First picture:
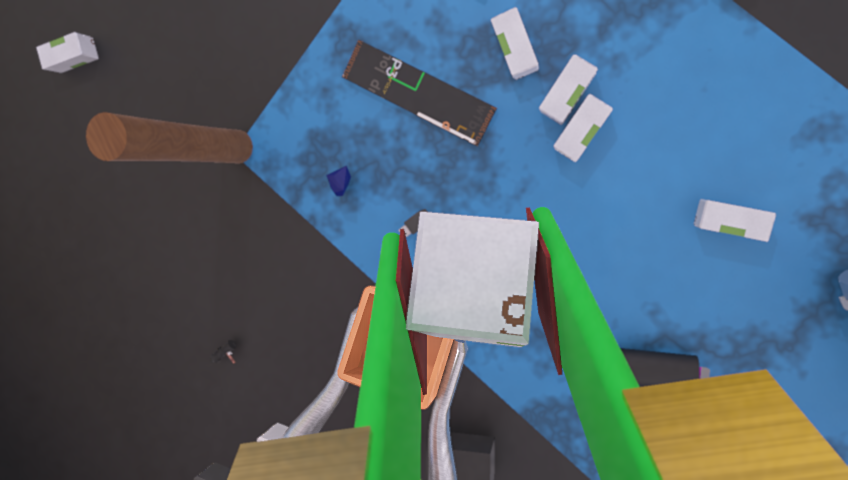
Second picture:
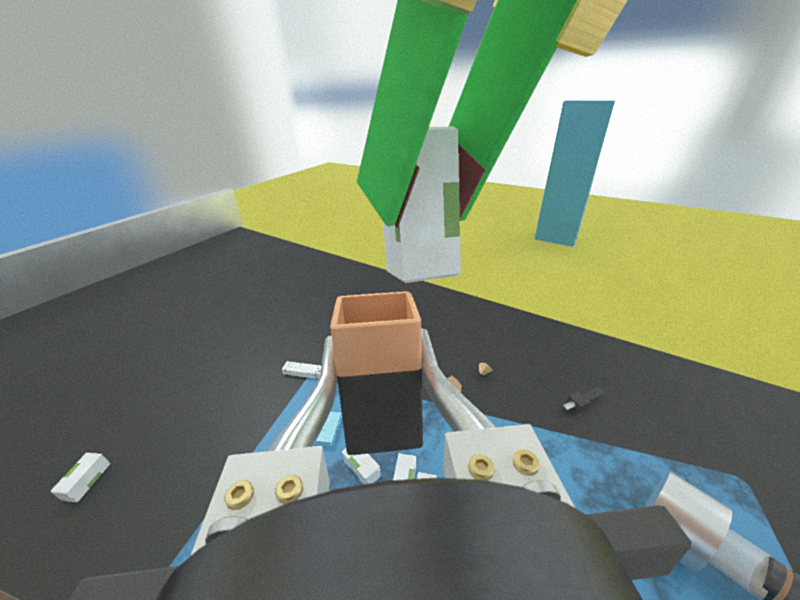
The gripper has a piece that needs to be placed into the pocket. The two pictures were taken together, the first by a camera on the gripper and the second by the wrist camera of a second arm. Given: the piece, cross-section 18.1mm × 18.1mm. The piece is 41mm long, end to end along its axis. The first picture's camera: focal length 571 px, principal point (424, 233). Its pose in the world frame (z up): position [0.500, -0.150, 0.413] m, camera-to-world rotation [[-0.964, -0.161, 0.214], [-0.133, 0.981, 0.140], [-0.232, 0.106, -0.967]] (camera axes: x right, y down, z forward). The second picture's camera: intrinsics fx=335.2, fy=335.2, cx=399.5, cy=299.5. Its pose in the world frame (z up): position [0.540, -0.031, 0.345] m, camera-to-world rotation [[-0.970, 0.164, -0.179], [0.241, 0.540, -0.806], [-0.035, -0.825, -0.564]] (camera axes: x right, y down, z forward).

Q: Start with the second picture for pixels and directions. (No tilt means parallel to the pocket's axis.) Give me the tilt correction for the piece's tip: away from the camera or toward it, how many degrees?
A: Away from the camera, 5°

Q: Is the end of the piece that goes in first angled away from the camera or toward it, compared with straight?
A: toward

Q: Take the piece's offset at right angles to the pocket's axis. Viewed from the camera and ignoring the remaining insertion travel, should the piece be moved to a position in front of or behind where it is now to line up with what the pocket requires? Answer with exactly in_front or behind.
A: in_front

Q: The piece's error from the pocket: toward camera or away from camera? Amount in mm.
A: Away from camera, 17.5 mm.

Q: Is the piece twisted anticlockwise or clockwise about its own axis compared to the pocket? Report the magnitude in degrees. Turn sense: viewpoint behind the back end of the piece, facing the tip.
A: 12° anticlockwise

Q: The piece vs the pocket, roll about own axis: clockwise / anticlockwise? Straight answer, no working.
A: Anticlockwise

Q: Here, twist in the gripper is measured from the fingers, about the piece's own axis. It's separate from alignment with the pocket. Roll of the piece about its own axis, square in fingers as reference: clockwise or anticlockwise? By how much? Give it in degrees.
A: 15° clockwise

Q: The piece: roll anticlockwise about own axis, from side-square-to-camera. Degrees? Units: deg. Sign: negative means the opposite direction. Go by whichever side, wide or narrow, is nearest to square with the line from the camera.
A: +20

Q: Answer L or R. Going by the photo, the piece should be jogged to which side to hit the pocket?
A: L

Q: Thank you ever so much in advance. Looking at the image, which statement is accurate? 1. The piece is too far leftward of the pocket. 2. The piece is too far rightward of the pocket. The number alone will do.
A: 2

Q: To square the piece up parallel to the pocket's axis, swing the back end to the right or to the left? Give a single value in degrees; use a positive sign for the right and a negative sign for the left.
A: +2

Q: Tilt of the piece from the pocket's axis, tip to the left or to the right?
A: Right
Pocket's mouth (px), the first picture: (395, 346)
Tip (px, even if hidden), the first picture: (482, 300)
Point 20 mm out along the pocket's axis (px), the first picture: (375, 355)
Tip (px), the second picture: (421, 274)
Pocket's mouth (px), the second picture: (374, 307)
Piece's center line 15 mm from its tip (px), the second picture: (419, 226)
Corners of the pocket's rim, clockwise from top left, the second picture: (341, 297), (405, 292), (414, 318), (336, 324)
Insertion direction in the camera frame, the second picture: [0.04, 0.93, 0.36]
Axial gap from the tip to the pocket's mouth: 0.0034 m
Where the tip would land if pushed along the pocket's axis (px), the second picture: (422, 284)
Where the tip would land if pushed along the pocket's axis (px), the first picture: (483, 300)

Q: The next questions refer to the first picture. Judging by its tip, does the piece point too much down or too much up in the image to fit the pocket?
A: down
